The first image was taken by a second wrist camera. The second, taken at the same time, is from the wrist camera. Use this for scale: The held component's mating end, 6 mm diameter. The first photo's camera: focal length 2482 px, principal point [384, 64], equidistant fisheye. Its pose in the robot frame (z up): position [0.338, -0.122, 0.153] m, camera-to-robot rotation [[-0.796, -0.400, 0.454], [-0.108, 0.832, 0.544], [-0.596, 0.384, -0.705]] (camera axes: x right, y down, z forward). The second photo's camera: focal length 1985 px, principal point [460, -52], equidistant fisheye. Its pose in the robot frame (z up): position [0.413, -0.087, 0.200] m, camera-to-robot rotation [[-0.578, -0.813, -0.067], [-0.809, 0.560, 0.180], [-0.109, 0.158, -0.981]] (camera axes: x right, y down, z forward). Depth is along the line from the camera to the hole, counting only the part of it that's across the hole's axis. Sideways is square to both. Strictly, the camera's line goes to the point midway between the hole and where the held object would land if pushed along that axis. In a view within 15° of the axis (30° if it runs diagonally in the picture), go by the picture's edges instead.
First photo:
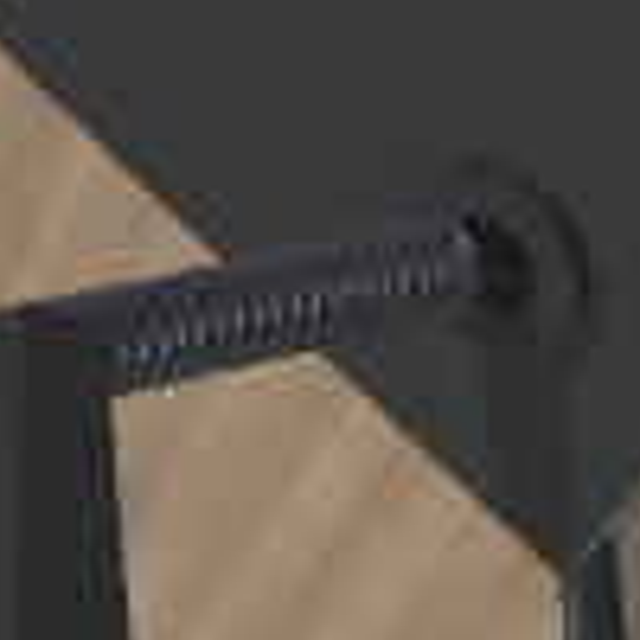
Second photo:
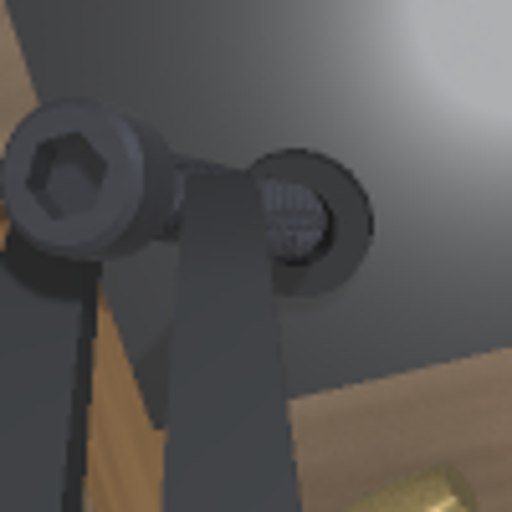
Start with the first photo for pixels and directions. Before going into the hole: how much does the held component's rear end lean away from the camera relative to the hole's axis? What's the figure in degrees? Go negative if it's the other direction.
7
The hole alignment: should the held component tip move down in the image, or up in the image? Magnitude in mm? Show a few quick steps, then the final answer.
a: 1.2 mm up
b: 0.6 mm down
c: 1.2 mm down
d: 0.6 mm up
Tip at [451, 266], hole at [487, 264]
Gap along the axis ≈ 2.4 mm
Pushed straight in, it lands at [476, 247]
Its miss has a component of 20.7 px up in the image
Scale that way ≈ 17.59 px/mm
Offset = 20.7 / 17.59 = 1.2 mm
Final answer: c
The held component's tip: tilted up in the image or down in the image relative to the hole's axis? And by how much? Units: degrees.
down, 20 degrees
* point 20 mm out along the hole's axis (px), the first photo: [266, 435]
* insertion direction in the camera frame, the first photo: [0.60, -0.38, 0.71]
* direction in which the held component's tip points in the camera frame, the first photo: [0.83, -0.14, 0.54]
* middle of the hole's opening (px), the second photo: [295, 227]
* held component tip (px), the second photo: [290, 221]
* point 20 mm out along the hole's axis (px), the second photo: [240, 312]
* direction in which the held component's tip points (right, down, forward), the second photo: [0.23, 0.19, 0.95]
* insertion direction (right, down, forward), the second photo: [0.11, -0.16, 0.98]
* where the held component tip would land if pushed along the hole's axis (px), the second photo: [296, 212]
